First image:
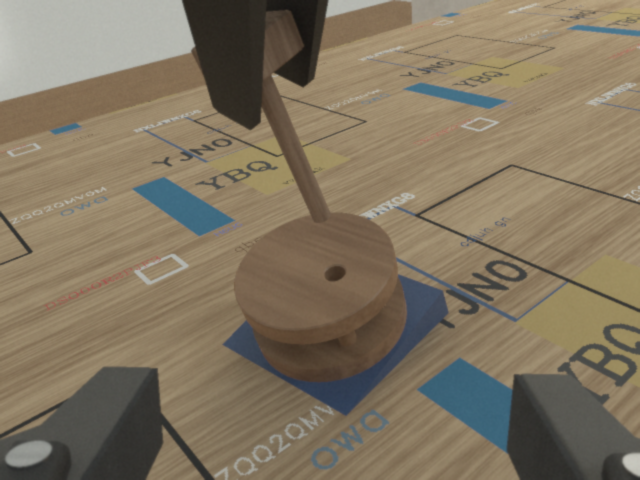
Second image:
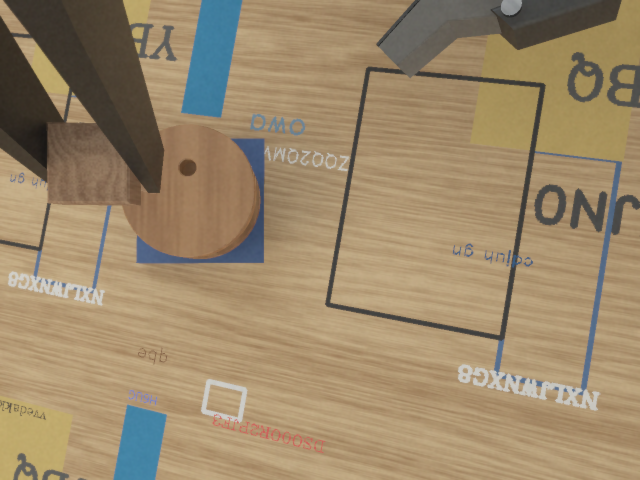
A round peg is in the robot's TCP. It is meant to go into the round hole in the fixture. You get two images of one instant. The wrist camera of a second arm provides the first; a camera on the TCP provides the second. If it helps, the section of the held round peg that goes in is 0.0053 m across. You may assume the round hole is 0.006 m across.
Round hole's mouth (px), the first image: (334, 272)
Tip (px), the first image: (321, 216)
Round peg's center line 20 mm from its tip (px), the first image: (296, 158)
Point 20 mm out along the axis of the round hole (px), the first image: (316, 217)
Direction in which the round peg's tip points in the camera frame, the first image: [0.33, 0.73, 0.60]
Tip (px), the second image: (152, 185)
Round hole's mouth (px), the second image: (187, 167)
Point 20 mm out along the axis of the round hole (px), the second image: (173, 153)
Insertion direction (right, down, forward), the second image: [-0.04, 0.06, 1.00]
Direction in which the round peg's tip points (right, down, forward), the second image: [-0.08, -0.03, 1.00]
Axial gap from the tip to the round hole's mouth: 10.5 mm
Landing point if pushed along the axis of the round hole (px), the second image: (161, 191)
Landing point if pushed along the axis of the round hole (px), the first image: (330, 244)

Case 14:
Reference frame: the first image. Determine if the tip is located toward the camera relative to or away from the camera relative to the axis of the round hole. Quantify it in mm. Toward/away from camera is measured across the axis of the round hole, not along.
12.0 mm away

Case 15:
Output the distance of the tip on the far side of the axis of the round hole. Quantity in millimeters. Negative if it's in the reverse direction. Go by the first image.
12.0

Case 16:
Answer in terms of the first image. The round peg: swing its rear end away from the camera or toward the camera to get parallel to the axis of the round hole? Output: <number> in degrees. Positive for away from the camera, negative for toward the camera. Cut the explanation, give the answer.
-2

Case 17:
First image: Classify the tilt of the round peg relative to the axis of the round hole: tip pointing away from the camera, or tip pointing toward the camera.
Toward
